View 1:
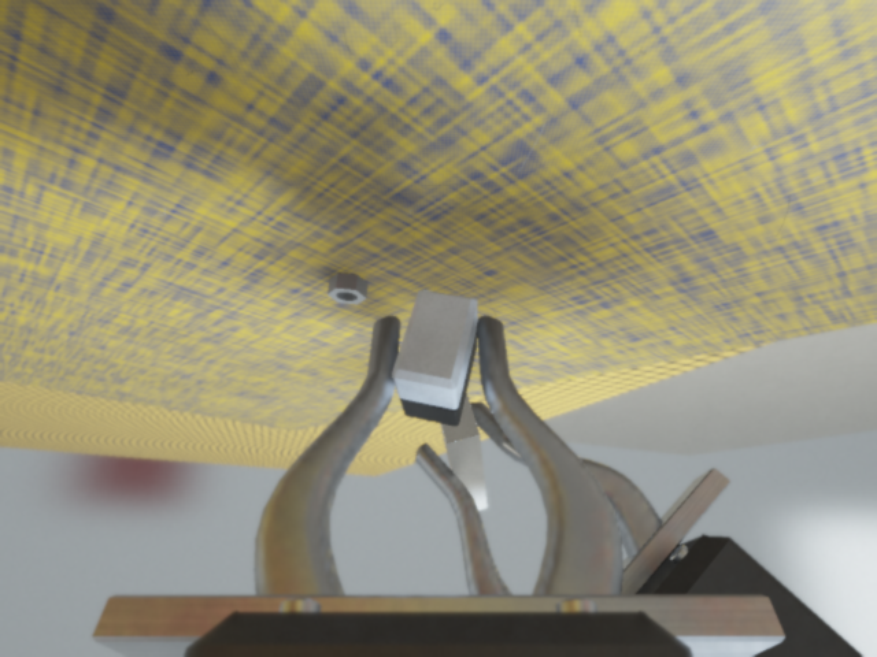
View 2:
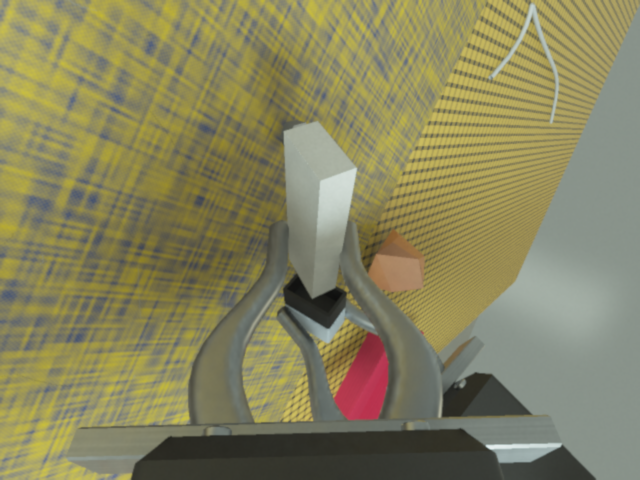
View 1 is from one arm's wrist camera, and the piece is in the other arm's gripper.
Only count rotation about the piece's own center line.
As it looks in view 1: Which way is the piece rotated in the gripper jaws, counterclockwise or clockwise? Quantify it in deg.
clockwise, 27°
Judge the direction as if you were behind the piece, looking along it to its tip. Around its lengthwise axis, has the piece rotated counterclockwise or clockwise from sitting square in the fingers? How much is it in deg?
counterclockwise, 27°
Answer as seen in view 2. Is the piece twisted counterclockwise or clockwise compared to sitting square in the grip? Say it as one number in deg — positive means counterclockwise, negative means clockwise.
27
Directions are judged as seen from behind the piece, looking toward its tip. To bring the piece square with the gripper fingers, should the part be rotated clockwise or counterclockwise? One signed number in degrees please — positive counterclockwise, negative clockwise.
-27
